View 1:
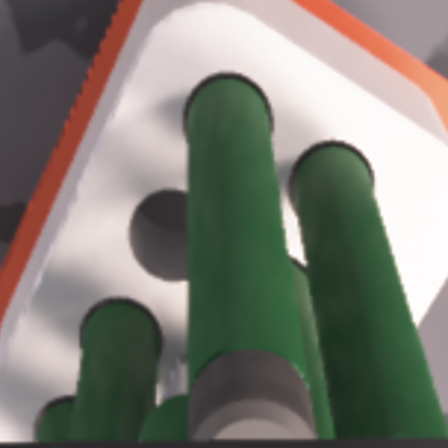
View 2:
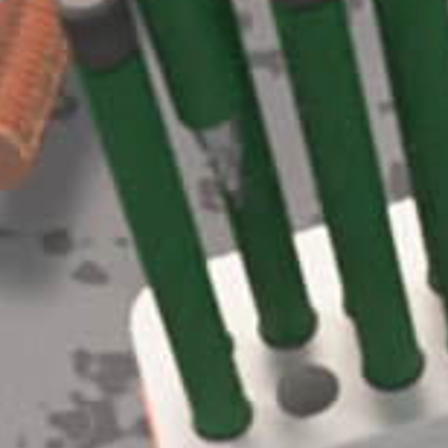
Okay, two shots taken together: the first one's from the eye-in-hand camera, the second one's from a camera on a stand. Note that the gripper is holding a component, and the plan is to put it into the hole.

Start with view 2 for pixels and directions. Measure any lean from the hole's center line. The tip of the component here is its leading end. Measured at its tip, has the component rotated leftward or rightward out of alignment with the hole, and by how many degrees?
Rightward, 2°
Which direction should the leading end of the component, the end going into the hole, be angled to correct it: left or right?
left
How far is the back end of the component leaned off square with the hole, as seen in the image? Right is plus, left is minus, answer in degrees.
-2°
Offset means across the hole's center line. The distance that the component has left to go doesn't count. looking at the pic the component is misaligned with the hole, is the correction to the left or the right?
to the right
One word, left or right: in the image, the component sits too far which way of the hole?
left
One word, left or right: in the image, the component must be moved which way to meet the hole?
right
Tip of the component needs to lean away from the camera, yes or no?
Yes
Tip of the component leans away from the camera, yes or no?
No
